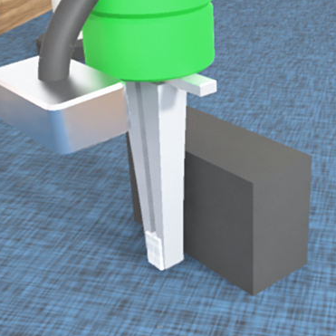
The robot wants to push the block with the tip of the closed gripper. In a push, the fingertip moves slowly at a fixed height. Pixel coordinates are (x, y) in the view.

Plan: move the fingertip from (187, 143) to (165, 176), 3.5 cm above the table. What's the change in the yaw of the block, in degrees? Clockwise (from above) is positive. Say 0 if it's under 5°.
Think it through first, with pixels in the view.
In the view, it goes mostly down.
The center of mass is at (214, 191).
The push's line passes left of the center of mass.
Pushing down, left of the center of mass, turns it counterclockwise.
Answer: -30
